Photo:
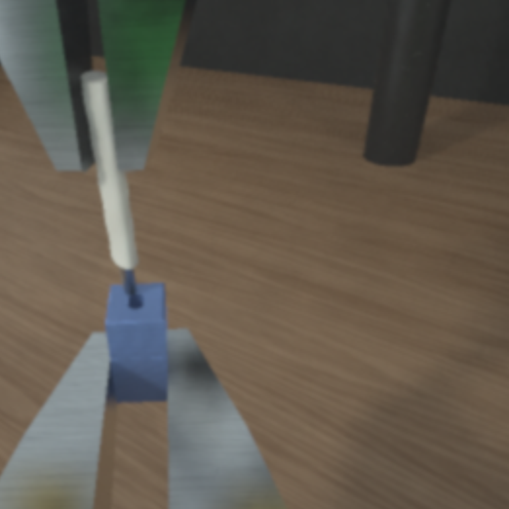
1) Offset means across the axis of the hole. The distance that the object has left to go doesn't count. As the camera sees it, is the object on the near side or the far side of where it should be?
the far side
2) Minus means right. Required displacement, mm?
-1 mm
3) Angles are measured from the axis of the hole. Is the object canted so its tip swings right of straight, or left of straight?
Right
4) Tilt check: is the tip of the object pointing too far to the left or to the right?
right
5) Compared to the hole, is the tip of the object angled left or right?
Right.
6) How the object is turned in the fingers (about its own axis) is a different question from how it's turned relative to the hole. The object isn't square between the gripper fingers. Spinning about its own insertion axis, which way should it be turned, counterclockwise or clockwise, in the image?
clockwise
